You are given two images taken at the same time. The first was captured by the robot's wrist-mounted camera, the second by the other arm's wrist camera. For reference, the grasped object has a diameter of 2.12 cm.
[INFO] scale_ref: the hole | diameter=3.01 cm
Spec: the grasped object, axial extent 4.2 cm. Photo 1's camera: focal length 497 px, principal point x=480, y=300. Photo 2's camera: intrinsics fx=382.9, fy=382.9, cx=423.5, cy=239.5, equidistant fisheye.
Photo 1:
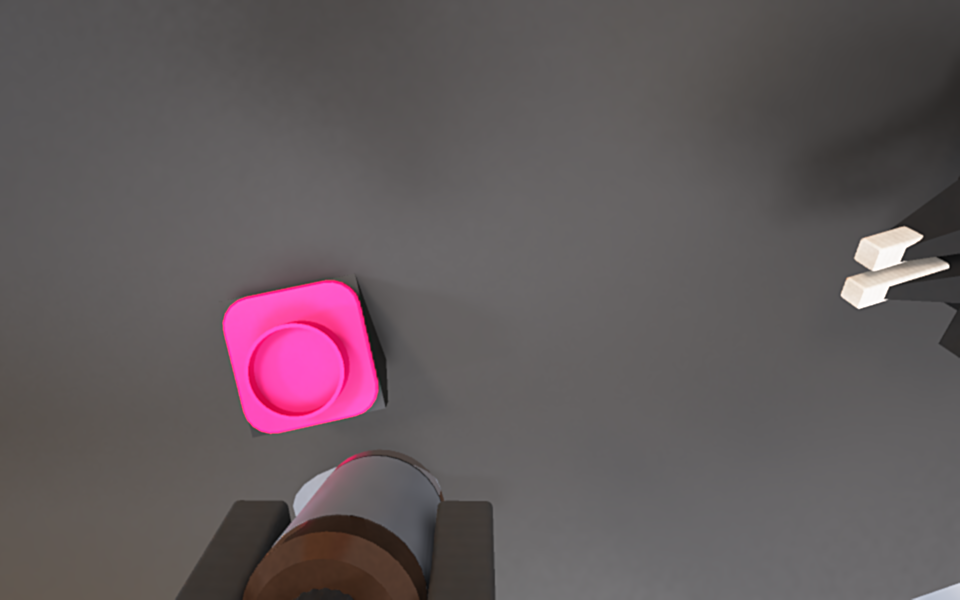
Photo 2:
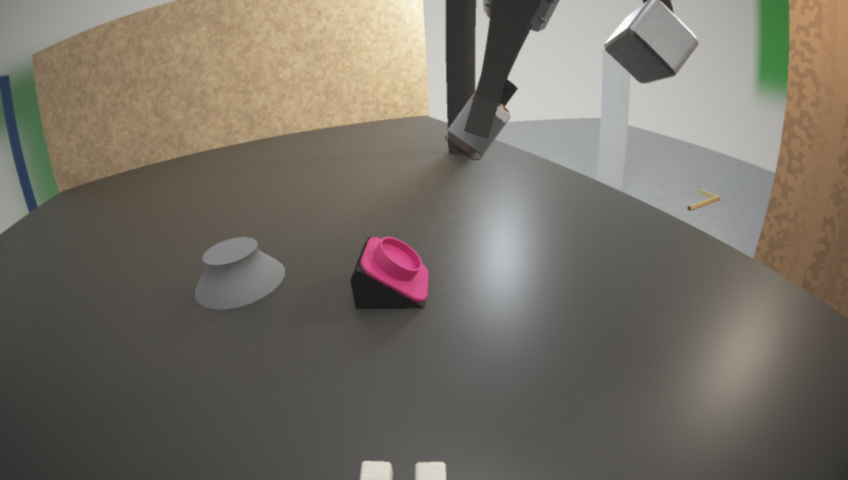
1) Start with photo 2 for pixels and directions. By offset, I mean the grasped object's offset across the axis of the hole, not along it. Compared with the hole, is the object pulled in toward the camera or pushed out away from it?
Pulled in
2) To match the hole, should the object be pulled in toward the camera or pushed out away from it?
Pushed out
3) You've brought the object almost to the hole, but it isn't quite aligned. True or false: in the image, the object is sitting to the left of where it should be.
True
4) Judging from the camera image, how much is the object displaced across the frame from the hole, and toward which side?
7 mm toward the left
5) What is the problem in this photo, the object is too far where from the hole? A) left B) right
A
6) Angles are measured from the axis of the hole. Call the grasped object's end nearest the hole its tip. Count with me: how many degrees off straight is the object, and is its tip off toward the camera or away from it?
6 degrees, toward the camera.
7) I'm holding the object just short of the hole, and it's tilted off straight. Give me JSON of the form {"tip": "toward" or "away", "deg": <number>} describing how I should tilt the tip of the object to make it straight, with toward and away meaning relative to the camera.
{"tip": "away", "deg": 6}
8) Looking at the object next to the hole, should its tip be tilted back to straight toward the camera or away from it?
Its tip should be tilted back away from the camera.
